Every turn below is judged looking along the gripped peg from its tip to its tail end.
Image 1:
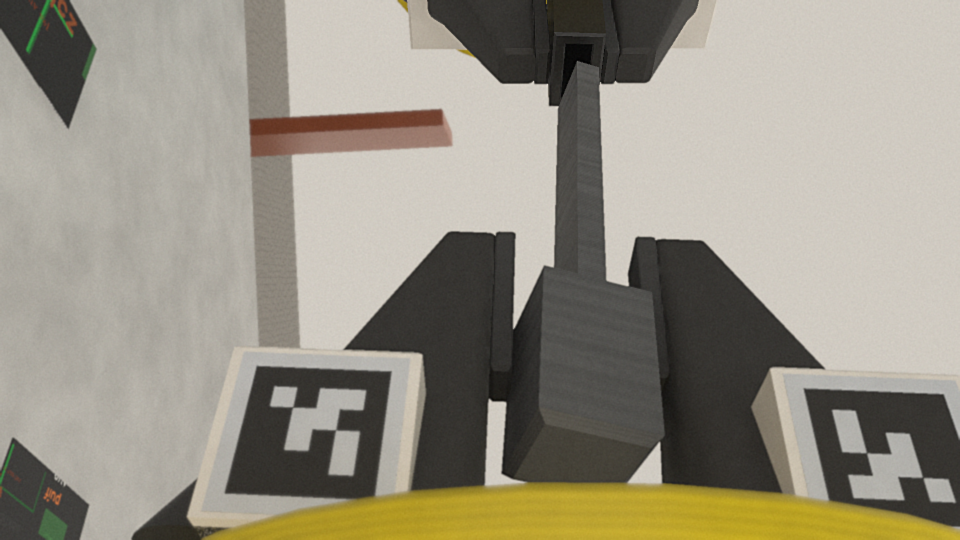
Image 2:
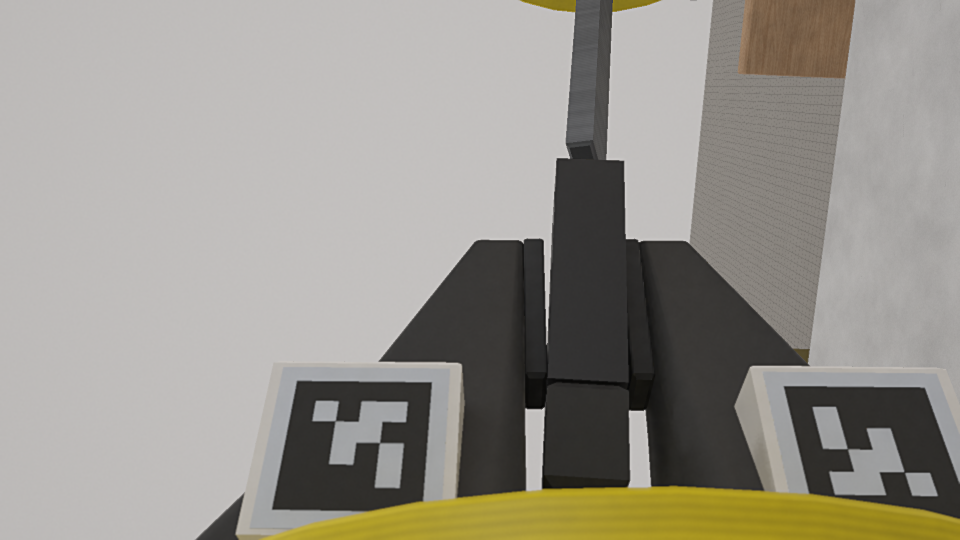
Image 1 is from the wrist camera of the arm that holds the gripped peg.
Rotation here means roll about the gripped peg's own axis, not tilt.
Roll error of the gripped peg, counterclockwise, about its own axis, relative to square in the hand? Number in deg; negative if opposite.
+15
